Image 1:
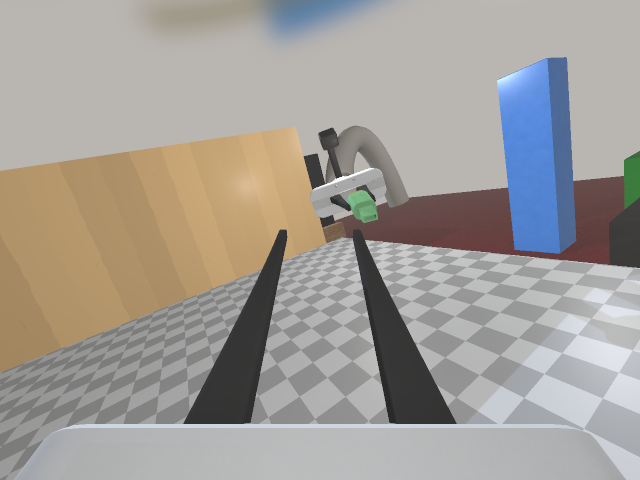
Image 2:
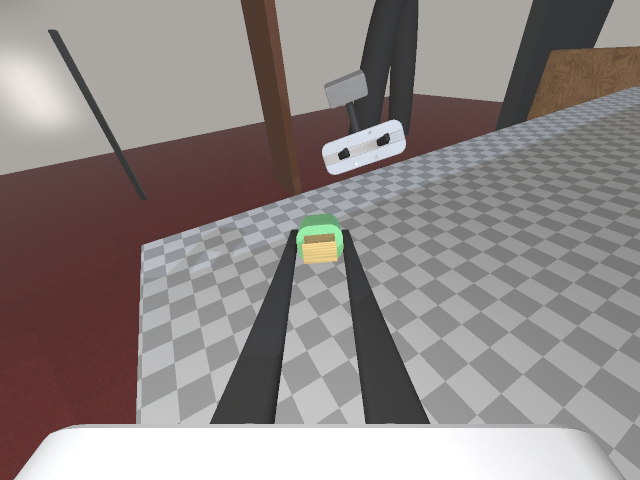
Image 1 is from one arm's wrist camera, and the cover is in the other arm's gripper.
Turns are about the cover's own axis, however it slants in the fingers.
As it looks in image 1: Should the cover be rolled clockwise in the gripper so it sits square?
no
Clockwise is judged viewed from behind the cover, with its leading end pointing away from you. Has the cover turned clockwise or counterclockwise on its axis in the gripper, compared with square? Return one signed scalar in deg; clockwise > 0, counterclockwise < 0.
-5
